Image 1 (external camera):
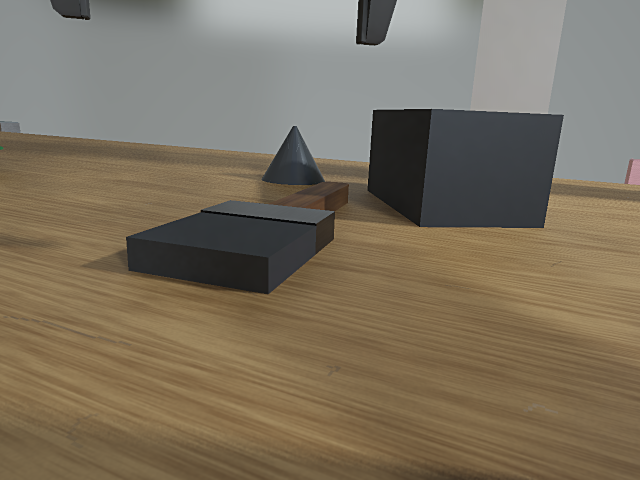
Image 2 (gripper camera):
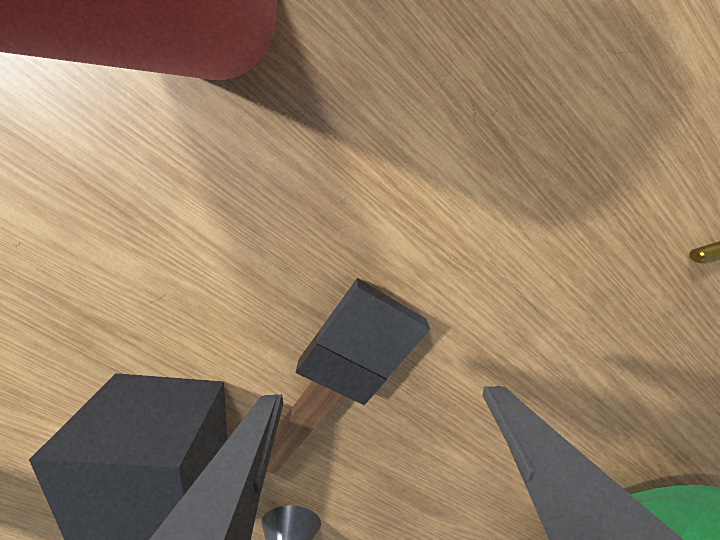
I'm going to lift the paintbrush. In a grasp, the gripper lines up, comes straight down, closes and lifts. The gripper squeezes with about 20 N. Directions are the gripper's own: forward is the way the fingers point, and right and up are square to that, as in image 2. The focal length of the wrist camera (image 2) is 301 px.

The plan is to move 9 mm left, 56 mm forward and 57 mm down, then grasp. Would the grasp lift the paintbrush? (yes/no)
no

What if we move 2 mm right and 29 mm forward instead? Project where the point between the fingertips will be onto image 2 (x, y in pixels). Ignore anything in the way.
[382, 346]

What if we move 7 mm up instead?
[383, 380]
